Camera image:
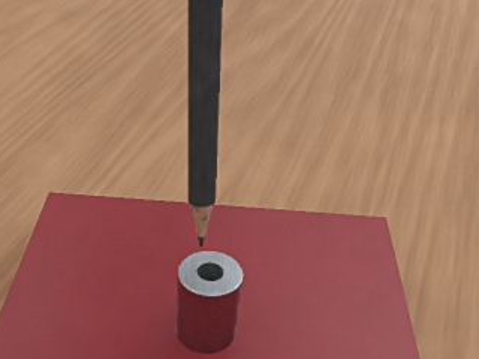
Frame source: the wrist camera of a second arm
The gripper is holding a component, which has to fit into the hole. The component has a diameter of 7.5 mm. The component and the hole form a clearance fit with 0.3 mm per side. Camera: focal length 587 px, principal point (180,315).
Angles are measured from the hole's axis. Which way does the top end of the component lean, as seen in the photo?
Left
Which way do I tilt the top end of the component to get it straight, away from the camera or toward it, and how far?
Toward the camera, 7 degrees
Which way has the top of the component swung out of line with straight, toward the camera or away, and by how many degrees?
Away from the camera, 7°
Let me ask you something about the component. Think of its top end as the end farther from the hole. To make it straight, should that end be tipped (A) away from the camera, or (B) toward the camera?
B
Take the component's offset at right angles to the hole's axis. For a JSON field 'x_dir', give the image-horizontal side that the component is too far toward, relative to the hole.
left
